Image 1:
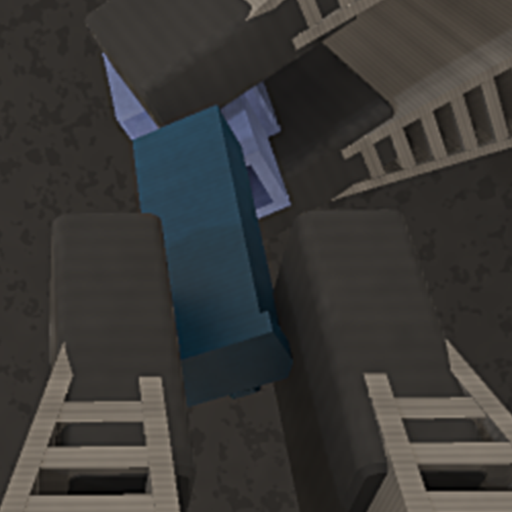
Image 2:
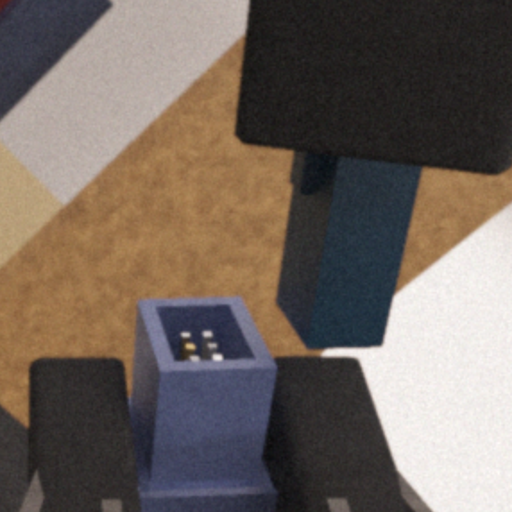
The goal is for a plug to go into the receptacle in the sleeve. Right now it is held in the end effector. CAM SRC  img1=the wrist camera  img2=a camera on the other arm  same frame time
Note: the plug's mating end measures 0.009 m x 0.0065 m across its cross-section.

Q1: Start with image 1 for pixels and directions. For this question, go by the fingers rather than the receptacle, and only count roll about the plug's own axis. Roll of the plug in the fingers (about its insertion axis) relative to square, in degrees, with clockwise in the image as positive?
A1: -30°
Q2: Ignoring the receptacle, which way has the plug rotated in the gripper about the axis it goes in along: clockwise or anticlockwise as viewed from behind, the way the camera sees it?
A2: anticlockwise
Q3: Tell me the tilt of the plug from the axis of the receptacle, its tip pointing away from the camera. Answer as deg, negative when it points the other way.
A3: 0
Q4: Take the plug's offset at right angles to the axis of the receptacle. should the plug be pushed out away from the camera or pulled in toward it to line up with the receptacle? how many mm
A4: pushed out away from the camera, 10.6 mm
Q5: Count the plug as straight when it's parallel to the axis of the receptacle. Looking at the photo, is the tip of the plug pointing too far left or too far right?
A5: It's pointing too far right.
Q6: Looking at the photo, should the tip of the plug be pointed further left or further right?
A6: It should be pointed further left.
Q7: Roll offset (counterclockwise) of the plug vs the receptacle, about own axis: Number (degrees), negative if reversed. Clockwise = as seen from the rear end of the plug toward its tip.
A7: 0
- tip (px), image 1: [186, 140]
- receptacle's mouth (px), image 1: [221, 201]
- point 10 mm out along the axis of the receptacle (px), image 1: [241, 272]
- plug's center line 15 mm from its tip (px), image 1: [206, 256]
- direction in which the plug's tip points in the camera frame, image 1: [0.00, -0.75, 0.66]
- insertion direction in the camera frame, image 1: [-0.06, -0.73, 0.68]
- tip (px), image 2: [326, 326]
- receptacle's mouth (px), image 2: [203, 331]
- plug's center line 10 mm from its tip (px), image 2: [345, 217]
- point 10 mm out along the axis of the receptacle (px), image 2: [215, 226]
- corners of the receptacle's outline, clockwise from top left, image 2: [155, 306], [229, 304], [255, 358], [174, 361]
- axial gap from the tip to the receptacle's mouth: 0.4 mm
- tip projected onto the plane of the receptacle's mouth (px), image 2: [325, 330]
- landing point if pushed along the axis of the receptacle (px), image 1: [186, 138]
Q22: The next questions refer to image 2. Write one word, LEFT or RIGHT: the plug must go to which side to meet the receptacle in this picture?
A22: LEFT
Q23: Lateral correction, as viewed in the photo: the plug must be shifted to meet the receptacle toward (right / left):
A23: Left
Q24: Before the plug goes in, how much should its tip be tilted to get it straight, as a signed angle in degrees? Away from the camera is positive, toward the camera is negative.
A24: +4°
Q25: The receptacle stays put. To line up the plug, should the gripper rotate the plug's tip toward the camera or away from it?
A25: Rotate the tip 4° away from the camera.
